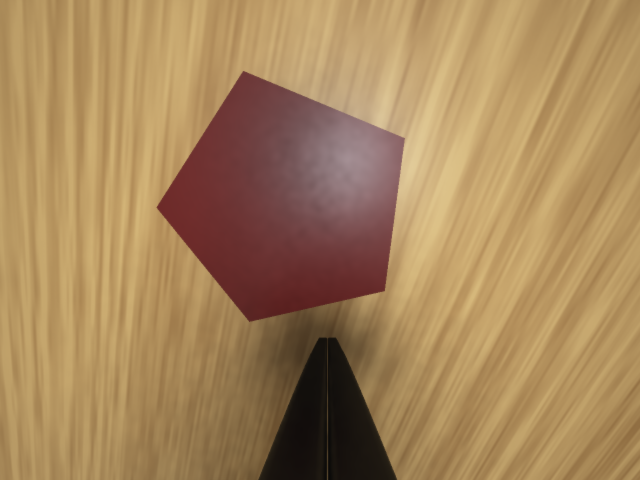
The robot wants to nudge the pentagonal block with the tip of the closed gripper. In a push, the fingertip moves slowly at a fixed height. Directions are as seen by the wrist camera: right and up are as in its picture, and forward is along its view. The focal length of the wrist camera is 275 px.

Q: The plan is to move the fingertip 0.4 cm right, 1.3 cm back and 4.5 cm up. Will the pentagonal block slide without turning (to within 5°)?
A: No

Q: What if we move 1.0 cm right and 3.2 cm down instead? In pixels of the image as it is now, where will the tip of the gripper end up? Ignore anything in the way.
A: (348, 414)
